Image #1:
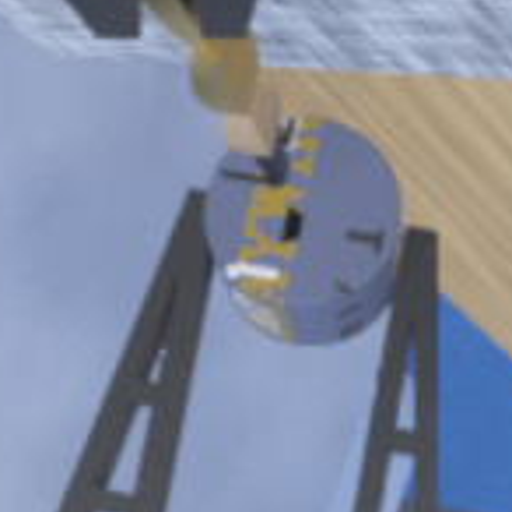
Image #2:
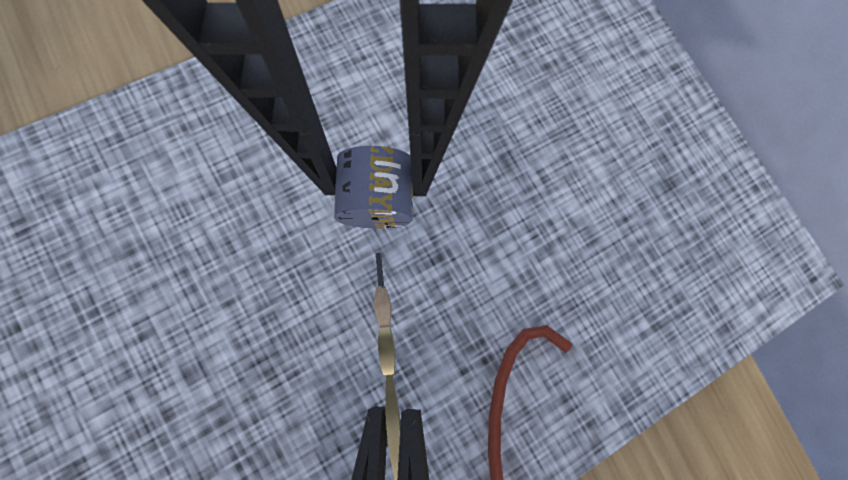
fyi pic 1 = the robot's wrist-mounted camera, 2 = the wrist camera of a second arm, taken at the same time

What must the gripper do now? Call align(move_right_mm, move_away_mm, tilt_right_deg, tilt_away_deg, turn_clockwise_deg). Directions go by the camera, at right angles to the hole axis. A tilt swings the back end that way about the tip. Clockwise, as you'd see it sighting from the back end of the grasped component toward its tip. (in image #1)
align(-0.1, -3.0, 6, -3, -1)
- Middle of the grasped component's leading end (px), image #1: (282,174)
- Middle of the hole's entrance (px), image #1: (293,225)
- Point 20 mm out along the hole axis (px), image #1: (280,169)
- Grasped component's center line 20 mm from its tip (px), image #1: (247,108)
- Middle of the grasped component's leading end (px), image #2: (378,253)
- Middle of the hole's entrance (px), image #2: (374,218)
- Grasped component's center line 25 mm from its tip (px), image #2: (385,332)
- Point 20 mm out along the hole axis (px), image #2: (372,281)
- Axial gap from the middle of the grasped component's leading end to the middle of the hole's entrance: 10.8 mm
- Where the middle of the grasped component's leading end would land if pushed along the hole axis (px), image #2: (379,220)
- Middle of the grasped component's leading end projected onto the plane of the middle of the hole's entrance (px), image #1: (289,203)
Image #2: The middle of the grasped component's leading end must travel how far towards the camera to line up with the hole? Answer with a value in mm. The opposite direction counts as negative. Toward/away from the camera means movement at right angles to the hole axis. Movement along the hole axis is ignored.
2.6
